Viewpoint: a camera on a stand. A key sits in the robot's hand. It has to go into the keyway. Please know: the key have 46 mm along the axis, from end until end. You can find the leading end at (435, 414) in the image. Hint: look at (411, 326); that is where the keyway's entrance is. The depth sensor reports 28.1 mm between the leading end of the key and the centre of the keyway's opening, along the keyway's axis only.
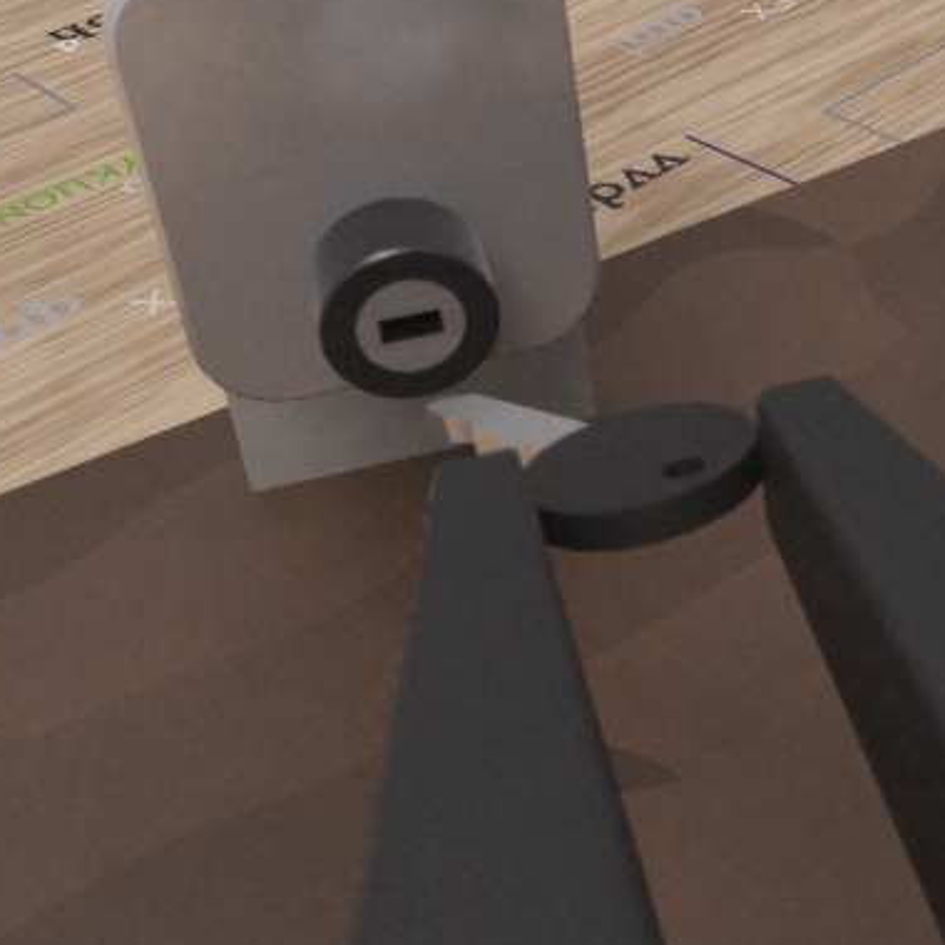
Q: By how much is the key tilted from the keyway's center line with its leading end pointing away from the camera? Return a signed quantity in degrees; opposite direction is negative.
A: 17

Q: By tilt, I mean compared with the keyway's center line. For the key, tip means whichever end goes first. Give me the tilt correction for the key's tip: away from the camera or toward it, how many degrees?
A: Toward the camera, 17°

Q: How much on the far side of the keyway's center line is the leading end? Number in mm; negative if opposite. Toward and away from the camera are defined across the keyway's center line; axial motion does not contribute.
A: -6.7
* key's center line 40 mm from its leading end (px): (679, 484)
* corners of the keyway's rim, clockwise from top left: (376, 320), (440, 307), (444, 331), (382, 345)
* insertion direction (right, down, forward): [-0.31, -0.51, 0.80]
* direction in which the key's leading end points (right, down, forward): [-0.70, -0.11, 0.71]
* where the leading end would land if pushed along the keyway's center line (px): (403, 278)
